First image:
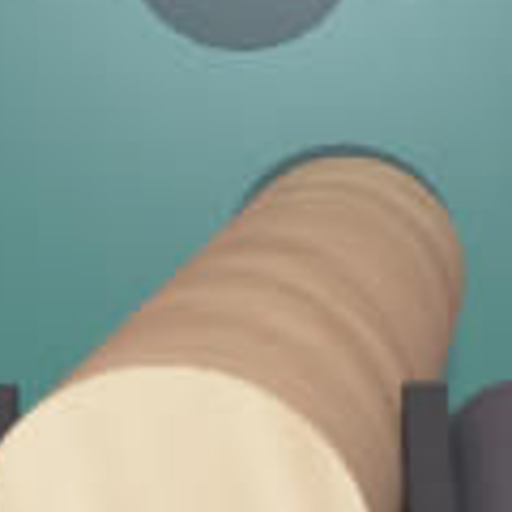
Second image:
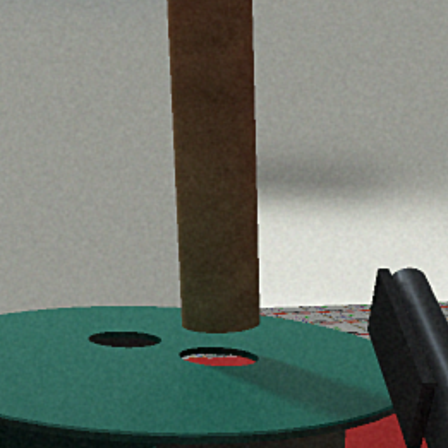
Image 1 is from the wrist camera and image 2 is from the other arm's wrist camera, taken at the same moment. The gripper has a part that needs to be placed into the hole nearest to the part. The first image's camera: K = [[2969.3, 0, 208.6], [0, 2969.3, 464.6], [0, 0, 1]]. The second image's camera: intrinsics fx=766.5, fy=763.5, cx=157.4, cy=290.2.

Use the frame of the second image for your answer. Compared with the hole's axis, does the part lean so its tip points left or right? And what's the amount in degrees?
Right, 4.6°

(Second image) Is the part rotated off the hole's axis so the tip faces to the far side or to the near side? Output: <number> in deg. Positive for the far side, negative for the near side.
3.1

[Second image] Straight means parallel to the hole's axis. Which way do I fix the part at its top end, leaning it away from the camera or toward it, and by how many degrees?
Away from the camera, 3.1°

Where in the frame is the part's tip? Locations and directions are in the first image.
[346, 276]

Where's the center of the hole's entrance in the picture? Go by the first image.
[341, 261]

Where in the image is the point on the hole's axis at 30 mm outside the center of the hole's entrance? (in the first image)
[349, 326]

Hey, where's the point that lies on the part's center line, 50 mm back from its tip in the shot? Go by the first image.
[278, 388]

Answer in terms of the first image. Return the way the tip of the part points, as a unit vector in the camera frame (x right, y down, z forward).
[0.12, -0.19, 0.97]

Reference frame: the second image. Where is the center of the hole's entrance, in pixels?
[218, 356]

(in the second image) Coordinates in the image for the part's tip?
[220, 323]

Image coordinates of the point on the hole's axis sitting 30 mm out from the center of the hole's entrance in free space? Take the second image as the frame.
[225, 221]

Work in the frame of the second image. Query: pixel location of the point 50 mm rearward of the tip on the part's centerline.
[212, 90]

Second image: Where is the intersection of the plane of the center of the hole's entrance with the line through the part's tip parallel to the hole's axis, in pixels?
[219, 356]

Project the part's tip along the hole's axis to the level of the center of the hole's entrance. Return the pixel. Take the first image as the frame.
[344, 261]
